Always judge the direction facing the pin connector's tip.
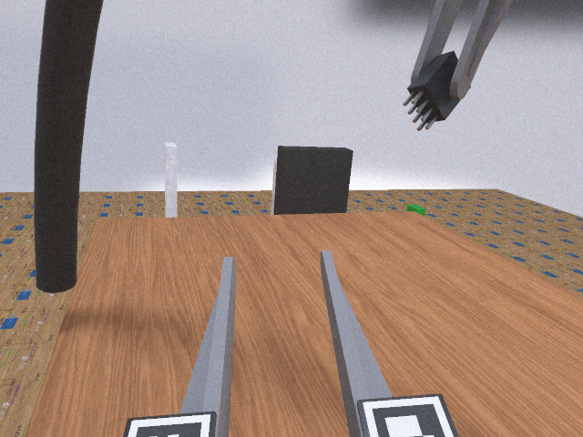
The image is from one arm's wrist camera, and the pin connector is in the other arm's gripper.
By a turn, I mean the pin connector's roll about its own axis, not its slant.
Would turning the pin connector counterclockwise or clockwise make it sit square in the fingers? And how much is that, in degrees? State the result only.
Clockwise, 24.0°
